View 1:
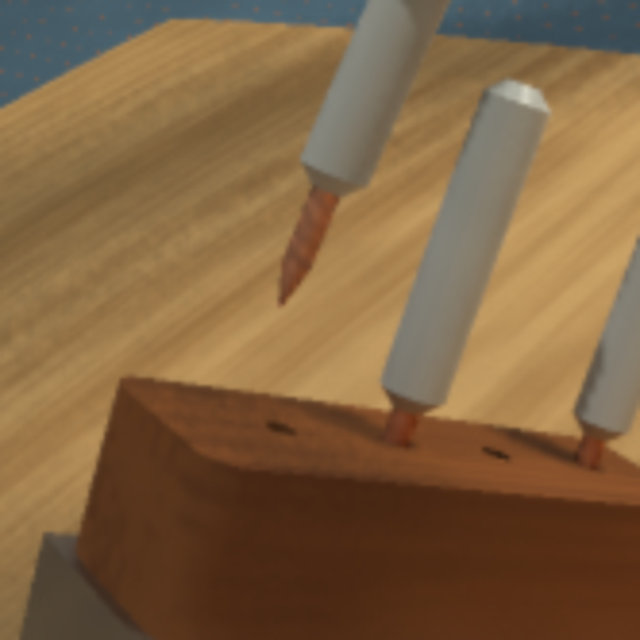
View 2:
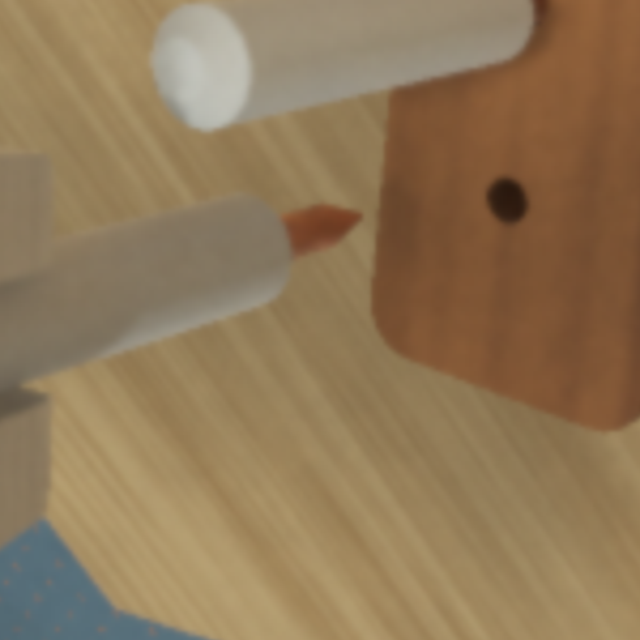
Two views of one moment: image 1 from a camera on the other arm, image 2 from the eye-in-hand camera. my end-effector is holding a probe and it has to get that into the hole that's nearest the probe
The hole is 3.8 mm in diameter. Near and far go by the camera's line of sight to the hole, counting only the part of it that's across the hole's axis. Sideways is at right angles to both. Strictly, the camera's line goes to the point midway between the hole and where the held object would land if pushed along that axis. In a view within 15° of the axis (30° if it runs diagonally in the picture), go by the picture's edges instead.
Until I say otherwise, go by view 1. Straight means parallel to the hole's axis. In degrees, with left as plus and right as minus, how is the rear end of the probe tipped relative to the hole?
-4°
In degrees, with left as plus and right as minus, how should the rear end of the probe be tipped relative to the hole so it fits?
+4°
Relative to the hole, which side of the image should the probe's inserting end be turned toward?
Right
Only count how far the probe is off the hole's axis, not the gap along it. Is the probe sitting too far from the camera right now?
Yes
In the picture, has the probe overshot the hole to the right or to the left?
It has overshot to the left.
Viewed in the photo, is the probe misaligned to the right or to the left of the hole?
Left
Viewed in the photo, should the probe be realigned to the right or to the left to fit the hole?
Right
